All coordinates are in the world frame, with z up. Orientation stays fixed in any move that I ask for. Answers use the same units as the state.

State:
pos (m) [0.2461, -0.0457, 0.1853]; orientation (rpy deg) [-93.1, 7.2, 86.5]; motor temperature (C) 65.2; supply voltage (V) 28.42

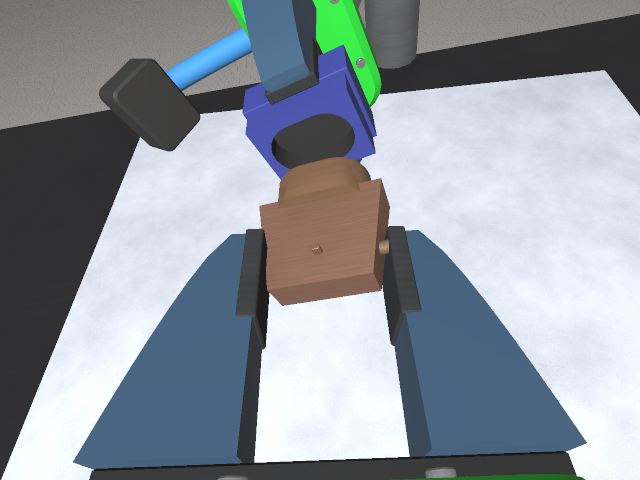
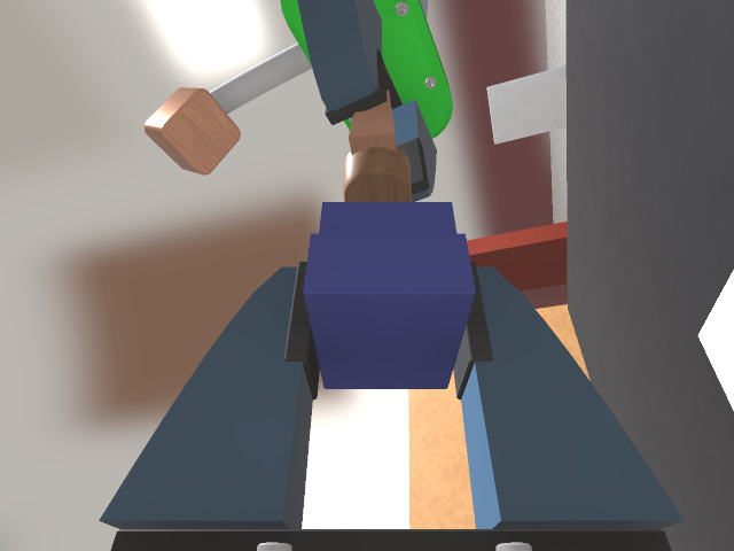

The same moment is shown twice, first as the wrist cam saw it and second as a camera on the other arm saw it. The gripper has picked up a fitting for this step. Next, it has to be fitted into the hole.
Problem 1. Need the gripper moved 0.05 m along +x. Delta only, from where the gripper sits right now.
[0.0500, 0.0000, 0.0000]
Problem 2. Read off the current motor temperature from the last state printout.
65.2 C
